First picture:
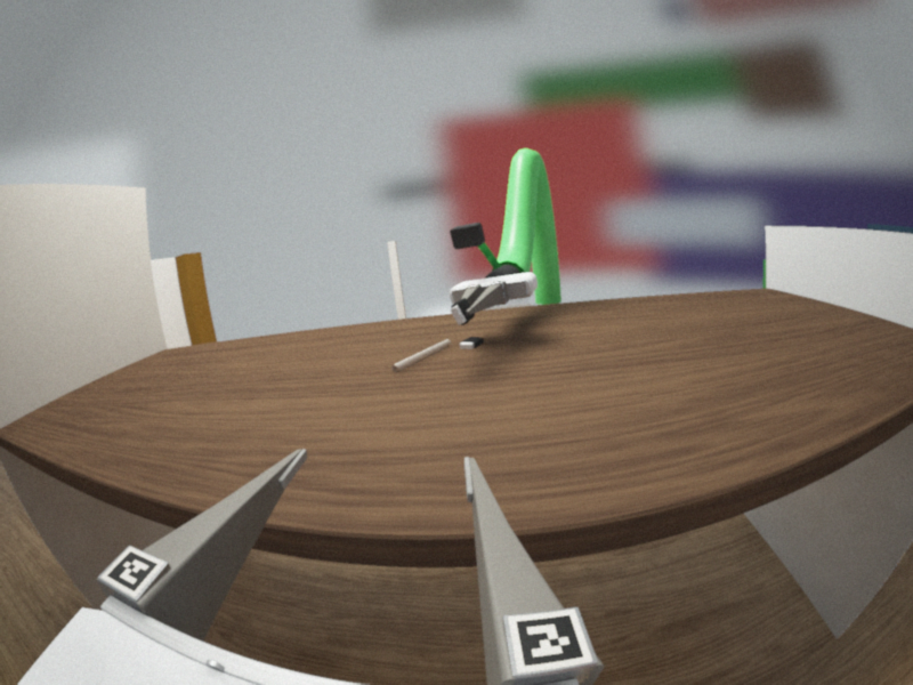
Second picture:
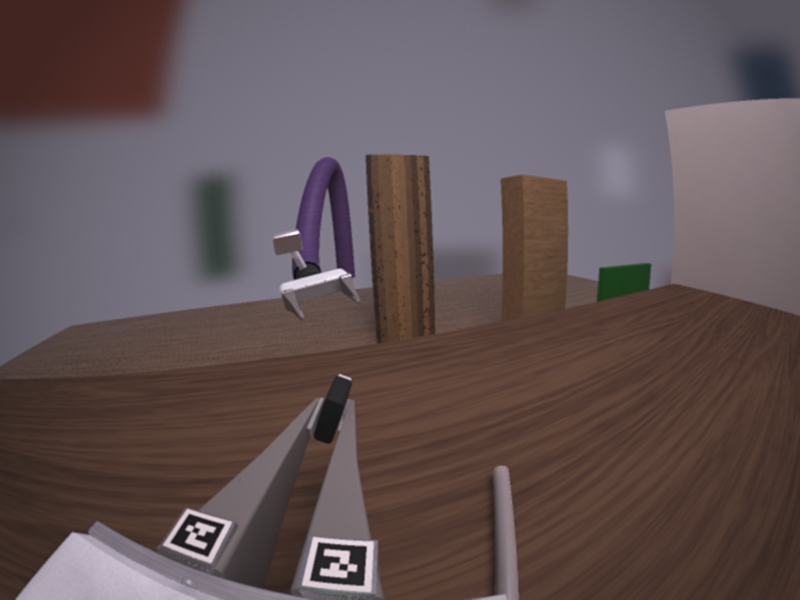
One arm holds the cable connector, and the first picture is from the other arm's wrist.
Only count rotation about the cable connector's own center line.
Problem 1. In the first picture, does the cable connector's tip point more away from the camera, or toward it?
Toward
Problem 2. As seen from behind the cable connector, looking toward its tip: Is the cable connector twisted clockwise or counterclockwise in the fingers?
Clockwise
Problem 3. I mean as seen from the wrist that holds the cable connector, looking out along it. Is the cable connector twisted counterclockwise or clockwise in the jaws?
Clockwise
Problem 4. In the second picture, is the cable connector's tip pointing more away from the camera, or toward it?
Away
